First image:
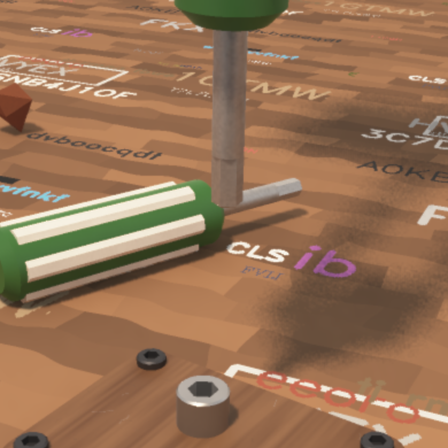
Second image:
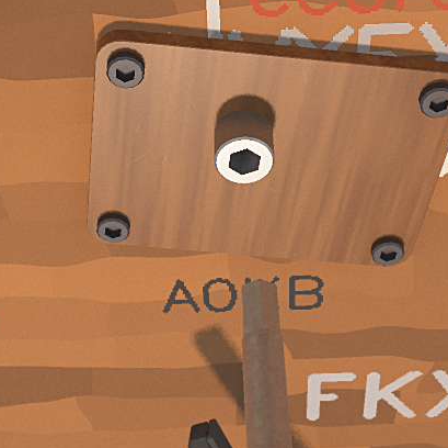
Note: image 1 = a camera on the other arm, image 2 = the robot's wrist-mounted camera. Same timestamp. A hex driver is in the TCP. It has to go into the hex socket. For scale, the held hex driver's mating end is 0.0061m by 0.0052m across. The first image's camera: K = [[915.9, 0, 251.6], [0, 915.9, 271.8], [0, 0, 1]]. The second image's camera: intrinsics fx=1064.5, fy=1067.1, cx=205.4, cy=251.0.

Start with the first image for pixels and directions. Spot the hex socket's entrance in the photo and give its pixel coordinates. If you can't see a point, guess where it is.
(203, 389)

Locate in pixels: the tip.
(226, 202)

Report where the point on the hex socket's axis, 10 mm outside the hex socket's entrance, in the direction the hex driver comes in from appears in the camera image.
(203, 347)

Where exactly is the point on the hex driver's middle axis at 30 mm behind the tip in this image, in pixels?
(230, 46)

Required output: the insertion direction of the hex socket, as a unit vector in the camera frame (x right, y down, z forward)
[-0.03, 0.89, 0.45]

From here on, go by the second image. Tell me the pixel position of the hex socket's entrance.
(244, 162)

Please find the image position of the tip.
(258, 289)

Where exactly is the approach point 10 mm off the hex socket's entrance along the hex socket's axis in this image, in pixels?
(245, 198)

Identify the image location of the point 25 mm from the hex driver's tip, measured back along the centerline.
(268, 428)

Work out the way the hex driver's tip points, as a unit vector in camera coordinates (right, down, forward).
[-0.02, -0.73, 0.69]

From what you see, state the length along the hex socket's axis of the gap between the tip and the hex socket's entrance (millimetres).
38.7 mm

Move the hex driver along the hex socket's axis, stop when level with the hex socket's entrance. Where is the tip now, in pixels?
(251, 130)

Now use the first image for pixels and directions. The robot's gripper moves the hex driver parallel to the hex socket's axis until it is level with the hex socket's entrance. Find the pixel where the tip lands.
(223, 373)

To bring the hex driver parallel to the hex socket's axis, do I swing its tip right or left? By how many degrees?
0°

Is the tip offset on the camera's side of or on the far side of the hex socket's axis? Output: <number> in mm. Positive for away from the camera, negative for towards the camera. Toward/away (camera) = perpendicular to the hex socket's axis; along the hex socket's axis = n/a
+6.0

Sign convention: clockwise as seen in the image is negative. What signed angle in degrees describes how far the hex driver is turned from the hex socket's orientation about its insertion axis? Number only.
7

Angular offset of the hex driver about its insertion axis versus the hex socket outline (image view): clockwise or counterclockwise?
counterclockwise

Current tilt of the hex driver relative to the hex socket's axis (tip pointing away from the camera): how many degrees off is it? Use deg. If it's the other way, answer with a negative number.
+2

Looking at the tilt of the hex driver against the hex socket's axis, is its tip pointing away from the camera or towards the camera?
Away

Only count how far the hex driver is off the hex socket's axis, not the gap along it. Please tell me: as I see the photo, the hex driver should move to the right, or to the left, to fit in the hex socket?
To the left

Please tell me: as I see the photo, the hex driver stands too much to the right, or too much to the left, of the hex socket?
Too much to the right
